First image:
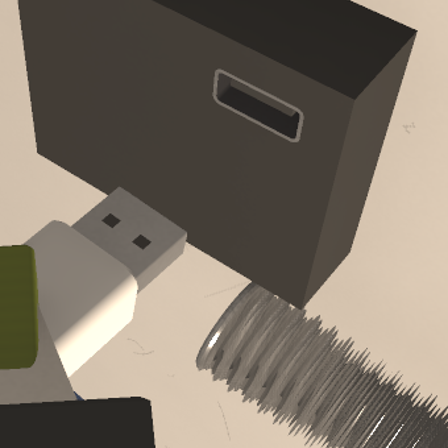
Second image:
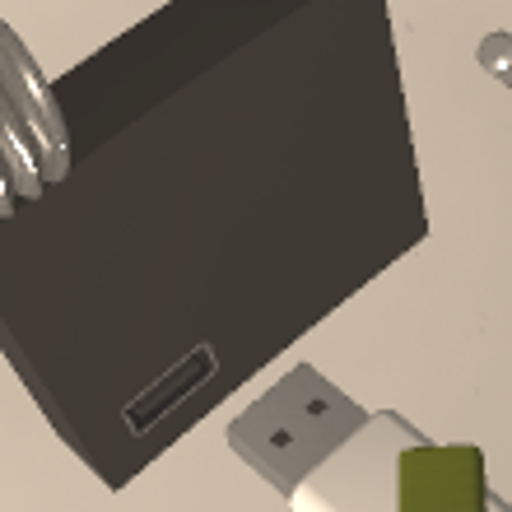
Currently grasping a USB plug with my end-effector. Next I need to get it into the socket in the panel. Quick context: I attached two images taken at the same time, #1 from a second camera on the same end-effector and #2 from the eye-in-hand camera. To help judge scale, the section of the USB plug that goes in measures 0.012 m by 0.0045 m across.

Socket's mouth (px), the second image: (171, 389)

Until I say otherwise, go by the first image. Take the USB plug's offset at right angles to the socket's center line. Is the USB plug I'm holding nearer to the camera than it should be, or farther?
It's farther than it should be.
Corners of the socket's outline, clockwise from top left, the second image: (124, 410), (204, 344), (215, 369), (138, 433)
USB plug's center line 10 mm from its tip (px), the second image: (328, 457)
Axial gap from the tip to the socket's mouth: 17.5 mm
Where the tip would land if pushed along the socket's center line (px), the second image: (173, 324)
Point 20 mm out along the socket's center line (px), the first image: (165, 202)
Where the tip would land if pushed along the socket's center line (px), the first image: (227, 139)
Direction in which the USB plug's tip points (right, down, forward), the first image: [0.69, -0.61, 0.40]

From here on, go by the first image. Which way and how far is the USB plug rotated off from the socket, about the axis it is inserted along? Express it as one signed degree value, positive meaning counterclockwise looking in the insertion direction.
-2°

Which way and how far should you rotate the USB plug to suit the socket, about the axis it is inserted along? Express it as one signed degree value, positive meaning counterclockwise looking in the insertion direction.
+2°
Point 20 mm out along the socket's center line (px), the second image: (272, 481)

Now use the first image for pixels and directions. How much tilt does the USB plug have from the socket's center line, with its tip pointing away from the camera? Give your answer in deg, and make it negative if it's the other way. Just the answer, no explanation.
5
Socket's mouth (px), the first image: (256, 105)

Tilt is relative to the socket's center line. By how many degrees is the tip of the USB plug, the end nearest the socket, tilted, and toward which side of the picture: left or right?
5° to the right
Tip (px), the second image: (265, 403)
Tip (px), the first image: (151, 219)
